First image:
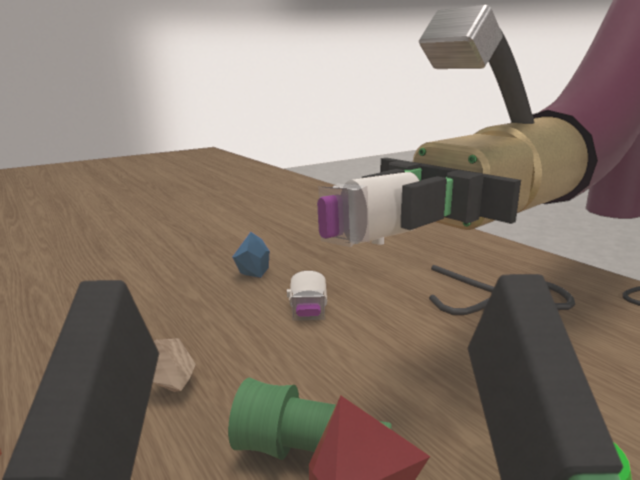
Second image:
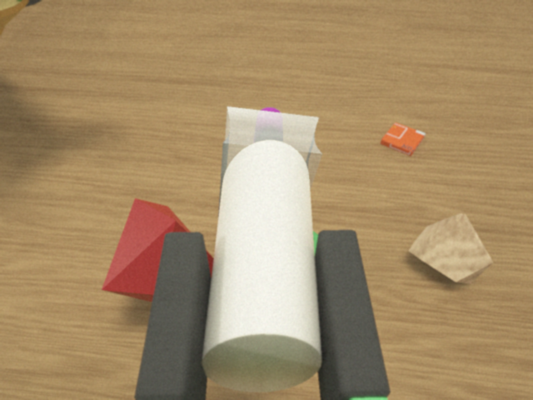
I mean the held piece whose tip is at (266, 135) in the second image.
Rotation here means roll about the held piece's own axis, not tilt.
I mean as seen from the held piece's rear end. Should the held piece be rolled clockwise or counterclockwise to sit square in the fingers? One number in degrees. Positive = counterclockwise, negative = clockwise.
7
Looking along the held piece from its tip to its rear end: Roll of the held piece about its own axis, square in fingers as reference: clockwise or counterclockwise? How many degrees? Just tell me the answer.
7° counterclockwise
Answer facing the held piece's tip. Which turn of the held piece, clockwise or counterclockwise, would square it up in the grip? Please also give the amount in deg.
7° clockwise
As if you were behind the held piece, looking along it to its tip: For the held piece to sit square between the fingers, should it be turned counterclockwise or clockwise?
Counterclockwise
